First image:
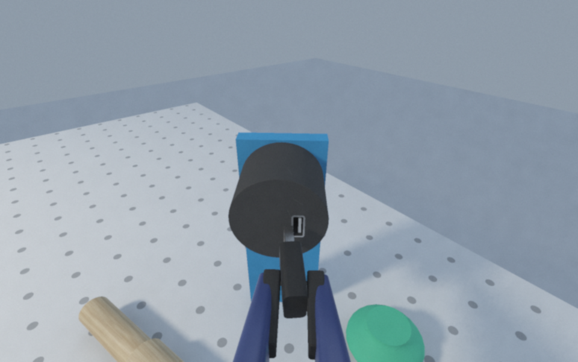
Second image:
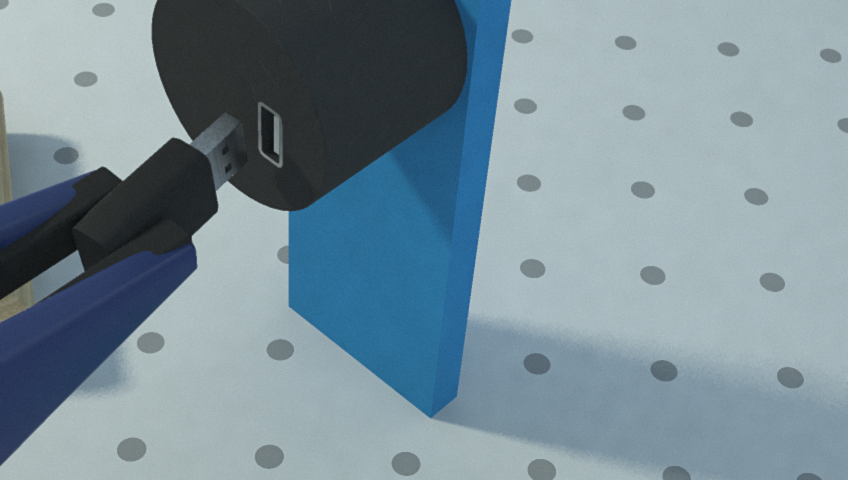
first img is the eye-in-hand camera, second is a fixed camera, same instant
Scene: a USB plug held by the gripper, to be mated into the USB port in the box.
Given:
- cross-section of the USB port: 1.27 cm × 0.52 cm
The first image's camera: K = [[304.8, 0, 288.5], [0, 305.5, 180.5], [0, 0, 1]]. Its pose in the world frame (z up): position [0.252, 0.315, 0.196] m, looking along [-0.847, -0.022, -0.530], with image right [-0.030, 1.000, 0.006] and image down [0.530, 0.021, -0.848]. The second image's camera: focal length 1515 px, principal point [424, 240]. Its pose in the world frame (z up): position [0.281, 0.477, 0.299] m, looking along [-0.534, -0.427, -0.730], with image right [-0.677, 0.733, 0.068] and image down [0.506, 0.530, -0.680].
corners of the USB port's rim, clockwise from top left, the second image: [260, 104], [279, 117], [279, 164], [261, 151]
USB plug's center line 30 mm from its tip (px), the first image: [293, 286]
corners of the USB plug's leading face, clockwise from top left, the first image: [283, 225], [292, 225], [292, 241], [283, 241]
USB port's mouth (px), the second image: [270, 135]
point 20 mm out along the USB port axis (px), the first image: [297, 255]
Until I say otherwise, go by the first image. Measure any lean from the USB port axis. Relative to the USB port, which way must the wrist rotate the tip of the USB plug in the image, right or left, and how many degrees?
Right, 6 degrees
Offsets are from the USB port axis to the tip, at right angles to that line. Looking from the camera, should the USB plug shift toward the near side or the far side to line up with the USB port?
Near side
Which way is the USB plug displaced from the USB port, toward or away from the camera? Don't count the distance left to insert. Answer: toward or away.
away
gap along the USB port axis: 4.3 mm
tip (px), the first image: [288, 233]
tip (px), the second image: [237, 136]
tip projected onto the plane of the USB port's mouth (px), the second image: [253, 126]
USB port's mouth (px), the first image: [298, 226]
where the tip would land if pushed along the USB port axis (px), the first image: [288, 227]
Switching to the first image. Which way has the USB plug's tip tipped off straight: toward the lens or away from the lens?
Toward the lens, by 7°.
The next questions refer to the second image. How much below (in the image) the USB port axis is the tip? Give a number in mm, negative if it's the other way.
-3.2
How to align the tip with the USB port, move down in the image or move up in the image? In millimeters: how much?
down, 3.2 mm
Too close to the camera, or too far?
Too far.
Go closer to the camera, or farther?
Closer.
